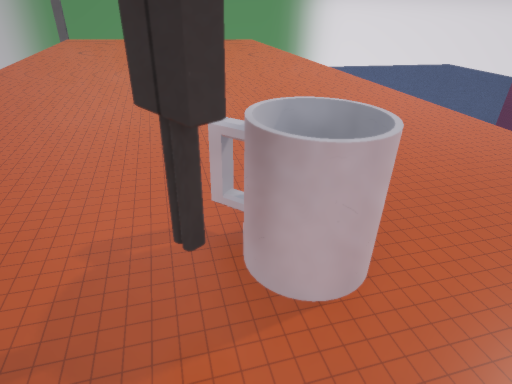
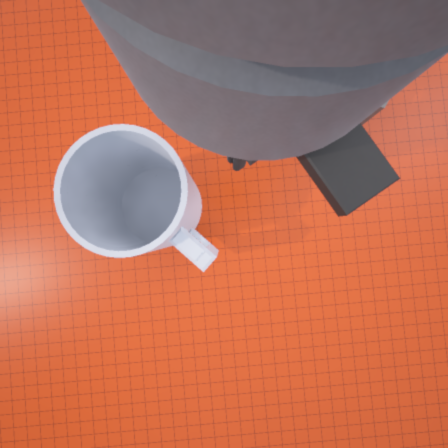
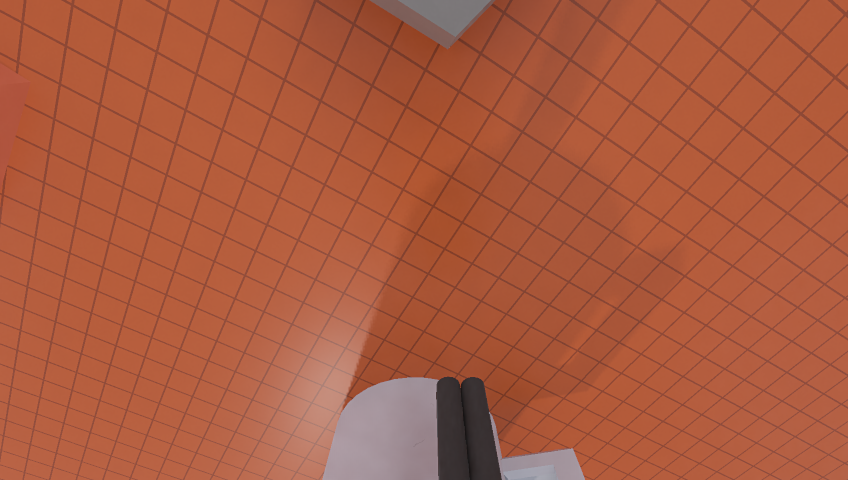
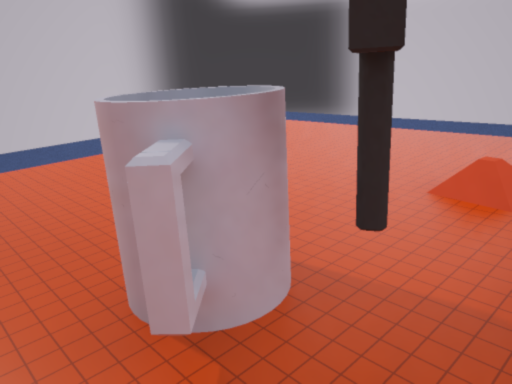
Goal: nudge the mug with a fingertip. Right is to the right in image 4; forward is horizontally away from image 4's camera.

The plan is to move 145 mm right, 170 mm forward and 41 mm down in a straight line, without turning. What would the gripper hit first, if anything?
The plastic pyramid
